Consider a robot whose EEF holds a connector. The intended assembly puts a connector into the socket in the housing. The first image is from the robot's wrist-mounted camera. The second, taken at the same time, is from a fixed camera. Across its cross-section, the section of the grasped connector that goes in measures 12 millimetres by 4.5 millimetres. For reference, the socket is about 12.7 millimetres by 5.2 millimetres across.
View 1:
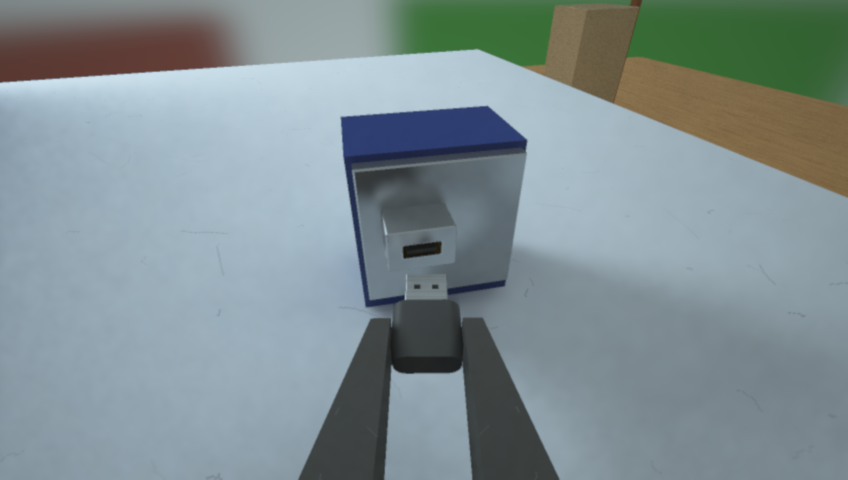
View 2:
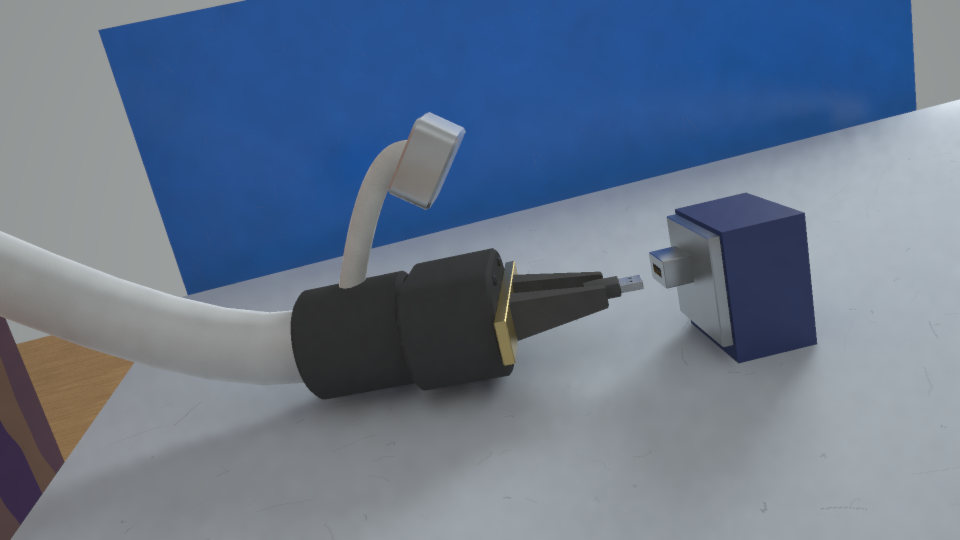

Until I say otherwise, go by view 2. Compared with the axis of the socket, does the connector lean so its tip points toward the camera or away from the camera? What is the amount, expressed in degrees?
11° toward

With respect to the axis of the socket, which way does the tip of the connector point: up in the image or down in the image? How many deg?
3° down

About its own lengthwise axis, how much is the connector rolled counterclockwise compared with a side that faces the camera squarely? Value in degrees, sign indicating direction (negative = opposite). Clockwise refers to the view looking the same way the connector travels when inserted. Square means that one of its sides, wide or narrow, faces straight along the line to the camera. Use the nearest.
-19

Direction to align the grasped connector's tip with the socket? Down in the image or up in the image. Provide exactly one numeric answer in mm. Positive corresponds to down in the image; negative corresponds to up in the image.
-4.0

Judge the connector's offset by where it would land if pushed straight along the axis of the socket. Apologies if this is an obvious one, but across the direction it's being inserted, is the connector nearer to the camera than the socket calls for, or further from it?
further

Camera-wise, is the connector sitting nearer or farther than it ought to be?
farther

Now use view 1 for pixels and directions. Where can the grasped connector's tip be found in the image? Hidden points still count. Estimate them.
(426, 279)

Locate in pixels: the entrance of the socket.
(422, 249)

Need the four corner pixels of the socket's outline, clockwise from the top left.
(402, 246), (441, 240), (441, 253), (403, 259)

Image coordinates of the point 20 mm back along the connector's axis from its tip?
(426, 330)

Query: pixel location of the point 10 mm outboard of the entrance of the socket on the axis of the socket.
(428, 269)

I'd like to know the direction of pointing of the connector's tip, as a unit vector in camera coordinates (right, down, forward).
[0.00, -0.60, 0.80]

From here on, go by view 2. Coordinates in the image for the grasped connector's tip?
(641, 281)

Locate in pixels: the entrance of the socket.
(657, 270)

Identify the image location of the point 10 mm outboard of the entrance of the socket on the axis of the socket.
(639, 274)

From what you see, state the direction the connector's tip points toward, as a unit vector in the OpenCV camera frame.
[0.97, -0.19, -0.15]

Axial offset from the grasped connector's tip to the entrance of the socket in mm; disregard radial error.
9.0 mm

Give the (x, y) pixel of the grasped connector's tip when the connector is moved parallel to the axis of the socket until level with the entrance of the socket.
(658, 277)

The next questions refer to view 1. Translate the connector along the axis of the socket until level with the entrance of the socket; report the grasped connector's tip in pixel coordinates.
(420, 261)

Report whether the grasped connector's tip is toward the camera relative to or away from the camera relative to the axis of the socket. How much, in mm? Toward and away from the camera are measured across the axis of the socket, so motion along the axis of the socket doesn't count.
4.2 mm away
